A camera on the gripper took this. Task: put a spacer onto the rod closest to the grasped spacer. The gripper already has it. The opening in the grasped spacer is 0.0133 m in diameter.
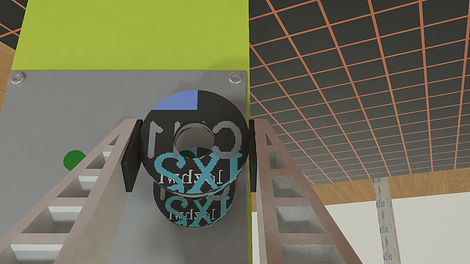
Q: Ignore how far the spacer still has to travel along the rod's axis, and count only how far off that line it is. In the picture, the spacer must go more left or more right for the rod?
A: More left

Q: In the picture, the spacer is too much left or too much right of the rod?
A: Too much right

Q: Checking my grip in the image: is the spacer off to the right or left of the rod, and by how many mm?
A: Right, 4.9 mm
